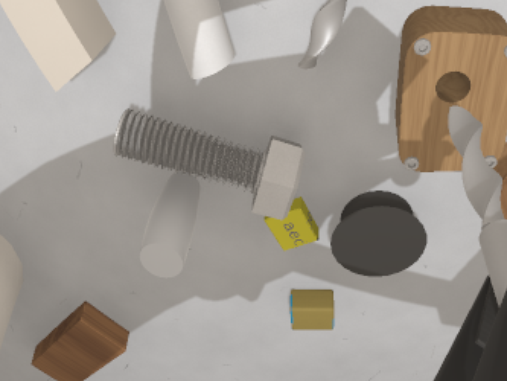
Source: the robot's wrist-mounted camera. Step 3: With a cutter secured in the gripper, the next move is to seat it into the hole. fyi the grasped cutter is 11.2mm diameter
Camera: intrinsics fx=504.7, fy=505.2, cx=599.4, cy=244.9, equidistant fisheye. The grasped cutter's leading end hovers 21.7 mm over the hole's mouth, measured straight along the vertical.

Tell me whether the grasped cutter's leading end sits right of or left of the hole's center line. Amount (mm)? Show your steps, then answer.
Leading end at (462, 115), hole at (453, 87)
Gap along the axis ≈ 21.7 mm
Pushed straight in, it lands at (453, 85)
Its miss has a component of 0.9 px right
Scale that way ≈ 2.69 px/mm
Offset = 0.9 / 2.69 = 0.3 mm
Final answer: 0.3 mm right
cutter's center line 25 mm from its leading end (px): (475, 158)
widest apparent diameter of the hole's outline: 36 px
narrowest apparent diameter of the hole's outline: 30 px
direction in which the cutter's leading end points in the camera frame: [-0.36, -0.71, 0.60]
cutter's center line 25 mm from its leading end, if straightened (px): (474, 159)
